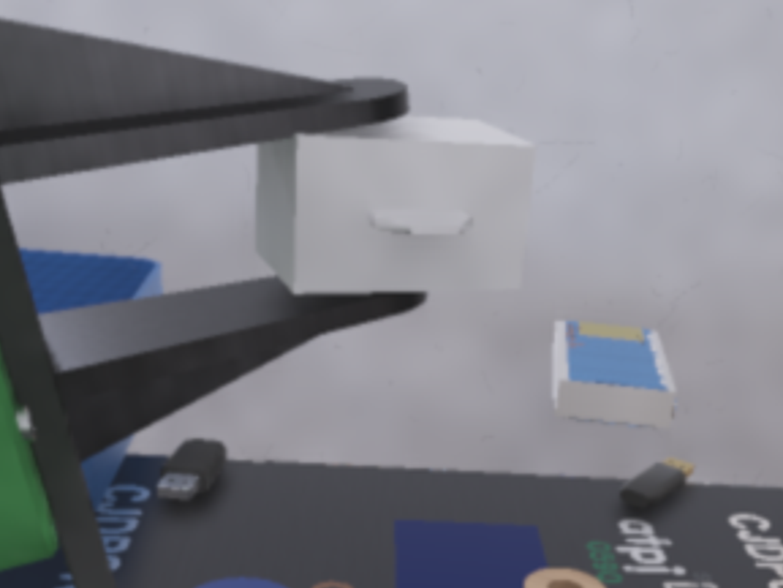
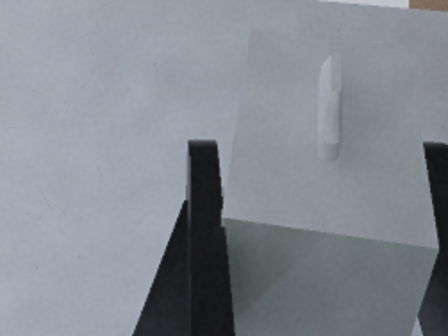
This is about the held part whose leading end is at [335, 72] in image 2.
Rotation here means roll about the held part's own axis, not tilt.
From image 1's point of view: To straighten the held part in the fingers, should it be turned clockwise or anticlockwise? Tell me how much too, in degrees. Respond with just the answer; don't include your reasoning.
Anticlockwise, 10.2 degrees
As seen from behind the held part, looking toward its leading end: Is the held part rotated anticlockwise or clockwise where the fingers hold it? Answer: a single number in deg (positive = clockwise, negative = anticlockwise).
-10.2
